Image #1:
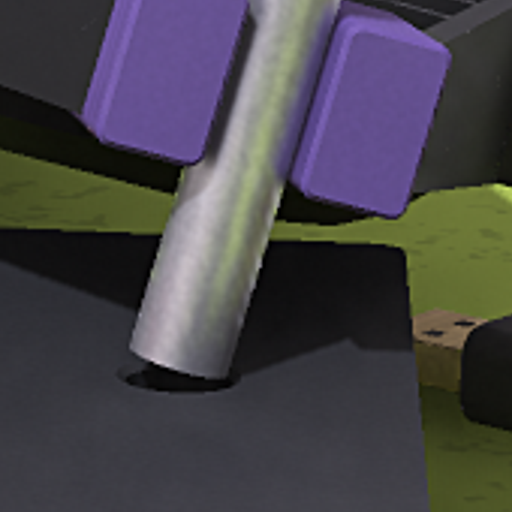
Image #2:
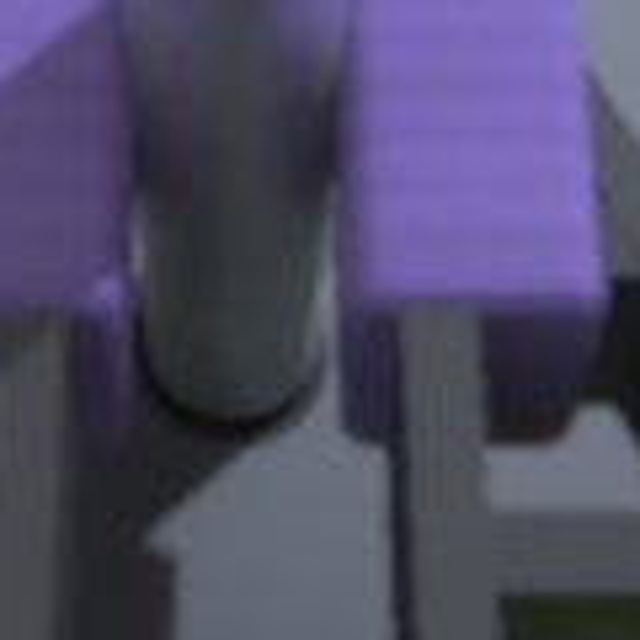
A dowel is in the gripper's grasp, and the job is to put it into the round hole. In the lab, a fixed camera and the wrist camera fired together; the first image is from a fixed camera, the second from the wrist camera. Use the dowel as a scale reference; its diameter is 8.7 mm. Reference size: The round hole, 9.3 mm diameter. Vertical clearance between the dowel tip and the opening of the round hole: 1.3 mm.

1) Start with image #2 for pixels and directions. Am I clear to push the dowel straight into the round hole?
No. Swing the dowel's top 15 degrees right, pivoting on its bottom. Then slide it straight in.
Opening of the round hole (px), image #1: (178, 375)
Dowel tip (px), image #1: (178, 361)
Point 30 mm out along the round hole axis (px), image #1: (191, 29)
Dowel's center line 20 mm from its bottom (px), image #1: (245, 137)
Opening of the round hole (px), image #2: (224, 340)
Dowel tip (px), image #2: (234, 328)
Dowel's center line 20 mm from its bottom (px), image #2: (234, 152)
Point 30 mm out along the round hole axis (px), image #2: (413, 59)
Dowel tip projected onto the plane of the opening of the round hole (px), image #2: (227, 338)
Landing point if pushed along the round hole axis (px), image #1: (177, 375)
